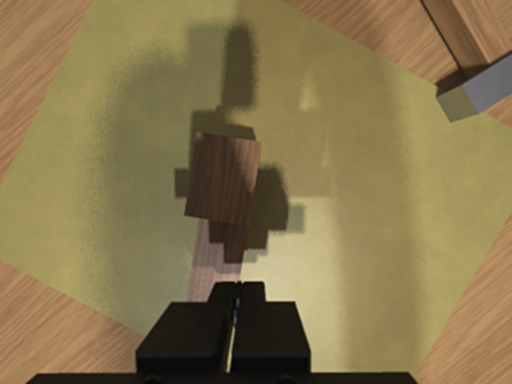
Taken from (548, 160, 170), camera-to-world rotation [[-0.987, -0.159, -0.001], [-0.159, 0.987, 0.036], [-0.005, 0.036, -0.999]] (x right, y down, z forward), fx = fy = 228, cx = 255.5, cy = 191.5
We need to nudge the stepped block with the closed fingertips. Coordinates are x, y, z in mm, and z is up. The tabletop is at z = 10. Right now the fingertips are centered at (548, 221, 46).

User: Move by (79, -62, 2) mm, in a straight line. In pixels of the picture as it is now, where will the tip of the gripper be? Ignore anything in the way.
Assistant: (111, 159)

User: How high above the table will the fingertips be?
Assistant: 38 mm

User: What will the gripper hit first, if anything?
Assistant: The stepped block
